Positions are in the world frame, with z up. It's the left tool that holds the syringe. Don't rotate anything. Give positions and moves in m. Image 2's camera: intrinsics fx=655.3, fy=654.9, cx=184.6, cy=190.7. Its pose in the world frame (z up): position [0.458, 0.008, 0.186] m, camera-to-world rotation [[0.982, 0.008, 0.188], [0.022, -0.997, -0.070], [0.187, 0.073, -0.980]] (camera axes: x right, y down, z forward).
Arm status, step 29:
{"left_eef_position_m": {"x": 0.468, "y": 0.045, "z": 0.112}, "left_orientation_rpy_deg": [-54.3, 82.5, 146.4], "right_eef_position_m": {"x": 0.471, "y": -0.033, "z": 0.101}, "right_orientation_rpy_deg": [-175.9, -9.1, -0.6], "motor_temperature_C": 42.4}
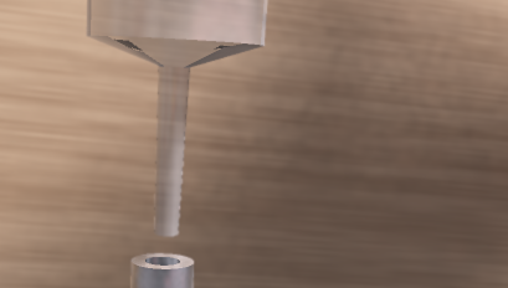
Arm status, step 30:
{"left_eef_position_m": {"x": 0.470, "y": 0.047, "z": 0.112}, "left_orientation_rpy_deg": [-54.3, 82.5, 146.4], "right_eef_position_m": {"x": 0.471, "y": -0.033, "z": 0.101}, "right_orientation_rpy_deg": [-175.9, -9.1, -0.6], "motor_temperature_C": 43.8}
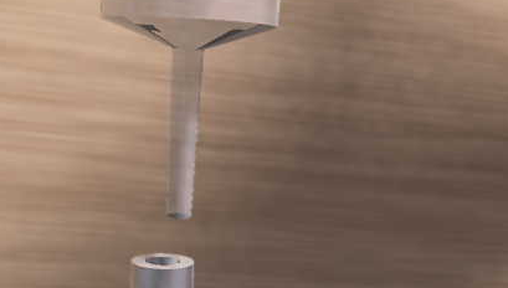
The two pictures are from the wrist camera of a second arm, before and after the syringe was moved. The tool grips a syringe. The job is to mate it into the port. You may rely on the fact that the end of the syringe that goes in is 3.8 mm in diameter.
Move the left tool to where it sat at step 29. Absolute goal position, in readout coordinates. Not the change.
{"x": 0.468, "y": 0.045, "z": 0.112}

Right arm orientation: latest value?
[-175.9, -9.1, -0.6]
